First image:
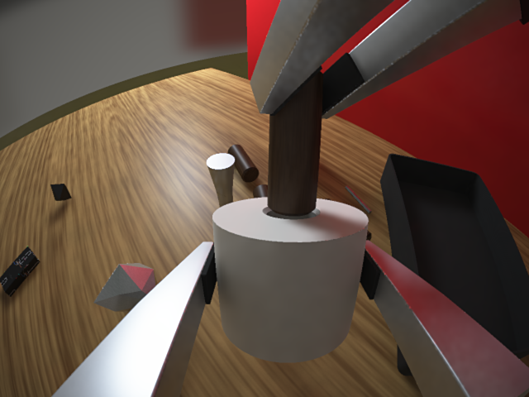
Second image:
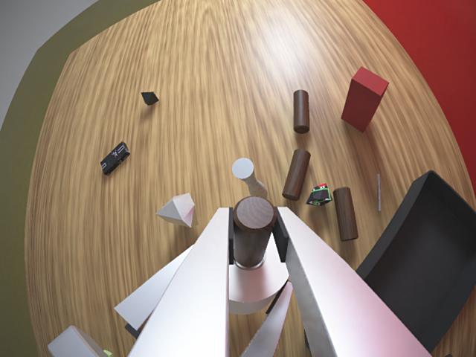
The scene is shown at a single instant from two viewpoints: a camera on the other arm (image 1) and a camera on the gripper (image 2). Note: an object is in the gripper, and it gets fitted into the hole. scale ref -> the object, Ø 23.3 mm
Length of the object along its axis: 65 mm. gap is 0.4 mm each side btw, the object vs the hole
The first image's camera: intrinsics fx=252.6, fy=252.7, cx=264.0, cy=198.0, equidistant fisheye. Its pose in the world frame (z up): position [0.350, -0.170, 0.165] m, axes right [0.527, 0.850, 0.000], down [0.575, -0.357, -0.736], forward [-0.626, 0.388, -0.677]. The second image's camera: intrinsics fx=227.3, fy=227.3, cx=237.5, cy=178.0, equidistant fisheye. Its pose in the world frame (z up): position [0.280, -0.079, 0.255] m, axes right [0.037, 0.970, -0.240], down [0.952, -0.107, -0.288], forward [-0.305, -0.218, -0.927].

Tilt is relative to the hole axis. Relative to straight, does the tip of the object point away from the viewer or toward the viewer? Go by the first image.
away
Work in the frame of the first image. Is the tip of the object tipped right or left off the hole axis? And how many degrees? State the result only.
Left, 1.9°
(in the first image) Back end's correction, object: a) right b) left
b
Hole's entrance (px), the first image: (291,210)
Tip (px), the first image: (291,209)
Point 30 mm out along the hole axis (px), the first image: (292,147)
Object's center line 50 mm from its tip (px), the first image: (296,102)
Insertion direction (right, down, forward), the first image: [0.00, 0.98, 0.22]
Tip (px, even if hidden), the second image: (248,253)
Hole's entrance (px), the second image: (248,254)
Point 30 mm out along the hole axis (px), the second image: (252,235)
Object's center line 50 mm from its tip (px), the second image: (253,225)
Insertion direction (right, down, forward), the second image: [-0.03, 0.68, 0.73]
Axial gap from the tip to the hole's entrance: 0.9 mm
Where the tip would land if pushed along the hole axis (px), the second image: (248,254)
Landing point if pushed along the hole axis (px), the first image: (291,210)
